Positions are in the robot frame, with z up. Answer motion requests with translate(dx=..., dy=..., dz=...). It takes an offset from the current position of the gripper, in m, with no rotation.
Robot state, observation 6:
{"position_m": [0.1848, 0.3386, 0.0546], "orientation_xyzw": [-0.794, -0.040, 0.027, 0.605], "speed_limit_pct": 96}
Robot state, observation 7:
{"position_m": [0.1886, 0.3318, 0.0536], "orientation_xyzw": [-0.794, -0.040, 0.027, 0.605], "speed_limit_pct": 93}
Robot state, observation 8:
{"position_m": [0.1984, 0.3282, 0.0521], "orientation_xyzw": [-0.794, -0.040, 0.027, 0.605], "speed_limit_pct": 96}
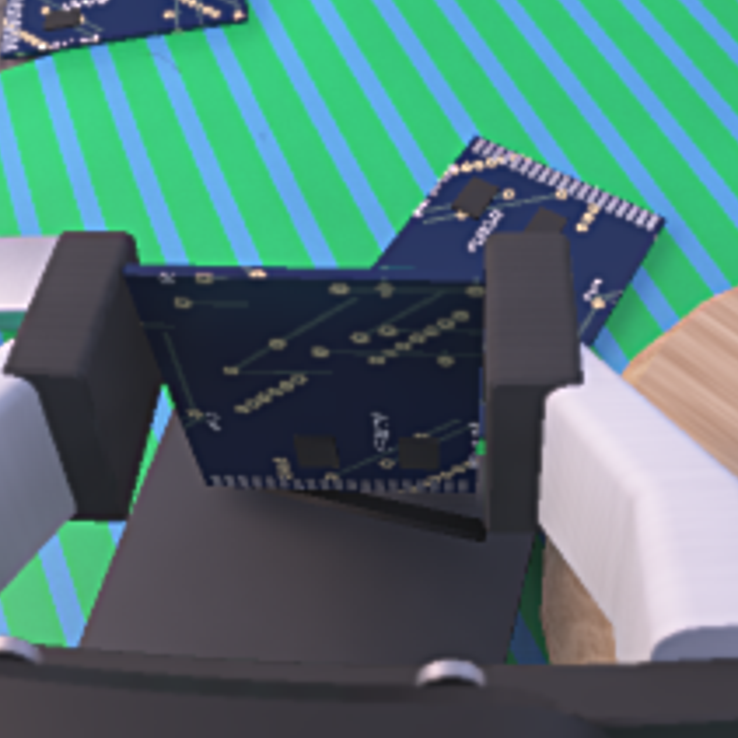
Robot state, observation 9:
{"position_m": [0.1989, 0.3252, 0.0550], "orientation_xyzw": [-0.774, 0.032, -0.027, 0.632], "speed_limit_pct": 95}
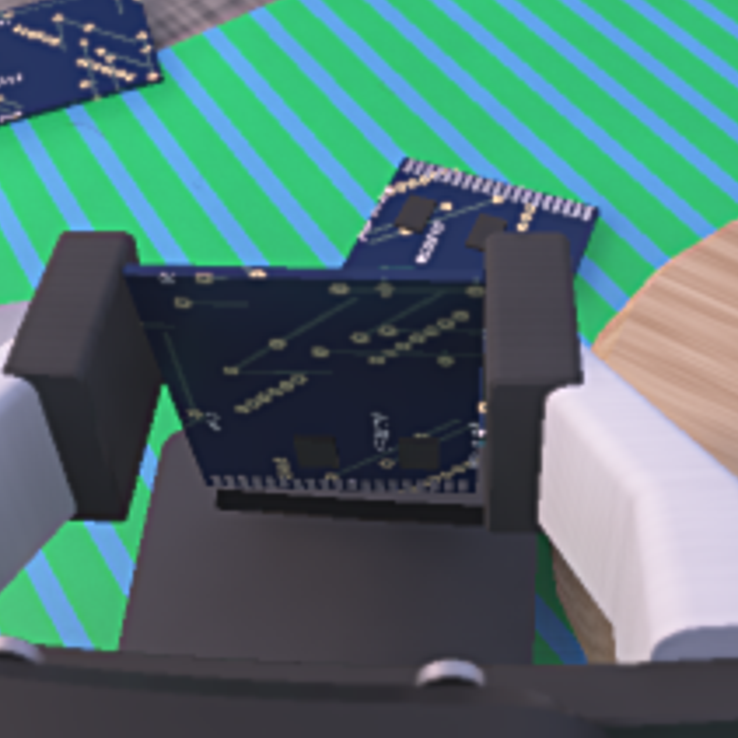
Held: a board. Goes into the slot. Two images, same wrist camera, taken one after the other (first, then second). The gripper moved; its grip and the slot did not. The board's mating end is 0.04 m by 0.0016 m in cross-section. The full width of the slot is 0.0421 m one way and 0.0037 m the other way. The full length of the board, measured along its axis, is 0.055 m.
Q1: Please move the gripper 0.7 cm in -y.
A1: translate(dx=0.0000, dy=-0.0070, dz=0.0000)
